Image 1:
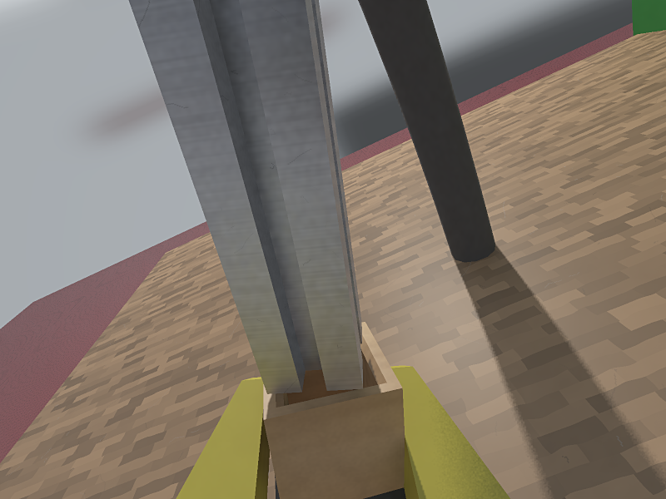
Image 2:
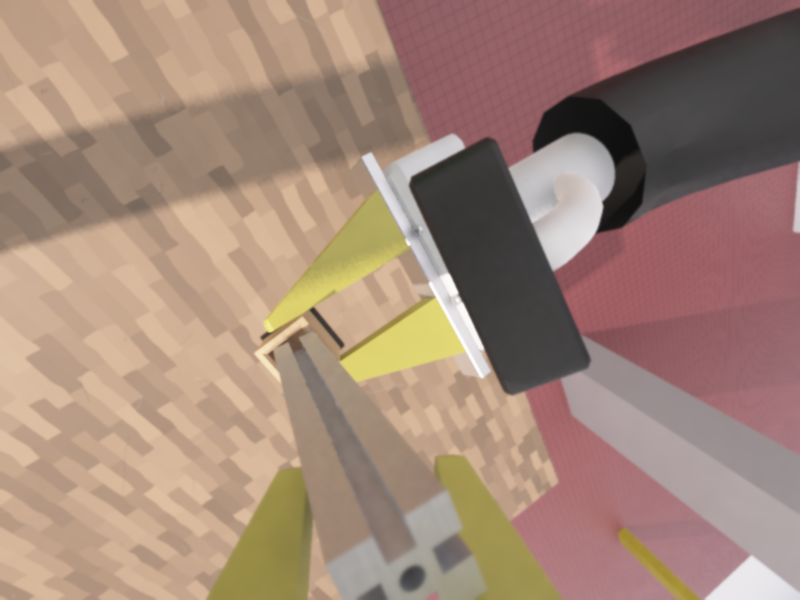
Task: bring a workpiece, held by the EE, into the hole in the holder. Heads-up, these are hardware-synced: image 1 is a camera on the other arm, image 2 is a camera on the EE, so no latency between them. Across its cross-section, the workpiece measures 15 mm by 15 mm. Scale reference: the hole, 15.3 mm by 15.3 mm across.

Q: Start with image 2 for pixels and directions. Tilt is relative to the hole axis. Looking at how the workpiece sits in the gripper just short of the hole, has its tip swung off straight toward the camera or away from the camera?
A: Its tip has swung 6° away from the camera.
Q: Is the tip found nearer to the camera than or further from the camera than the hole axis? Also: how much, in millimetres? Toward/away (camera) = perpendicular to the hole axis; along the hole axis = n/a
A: 0.8 mm nearer
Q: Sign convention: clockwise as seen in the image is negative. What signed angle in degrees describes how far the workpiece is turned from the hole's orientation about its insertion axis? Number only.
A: -15
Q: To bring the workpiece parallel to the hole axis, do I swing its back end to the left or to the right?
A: left
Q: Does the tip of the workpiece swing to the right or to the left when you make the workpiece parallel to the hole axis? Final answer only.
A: right
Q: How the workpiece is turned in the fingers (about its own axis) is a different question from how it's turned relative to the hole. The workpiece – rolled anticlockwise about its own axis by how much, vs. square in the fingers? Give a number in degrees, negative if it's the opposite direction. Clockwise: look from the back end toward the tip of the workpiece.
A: +20
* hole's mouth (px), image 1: [323, 361]
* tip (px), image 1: [318, 354]
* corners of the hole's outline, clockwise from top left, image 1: [278, 346], [354, 331], [377, 379], [283, 400]
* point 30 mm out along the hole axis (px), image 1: [302, 194]
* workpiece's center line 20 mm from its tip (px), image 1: [296, 255]
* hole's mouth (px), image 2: [297, 357]
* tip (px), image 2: [302, 358]
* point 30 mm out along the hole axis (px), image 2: [288, 385]
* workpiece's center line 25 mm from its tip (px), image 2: [311, 377]
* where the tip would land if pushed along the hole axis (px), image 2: [302, 356]
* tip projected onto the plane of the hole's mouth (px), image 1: [320, 367]
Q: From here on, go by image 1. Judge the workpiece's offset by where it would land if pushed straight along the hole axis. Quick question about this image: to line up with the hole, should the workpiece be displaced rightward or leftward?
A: It should be displaced rightward.
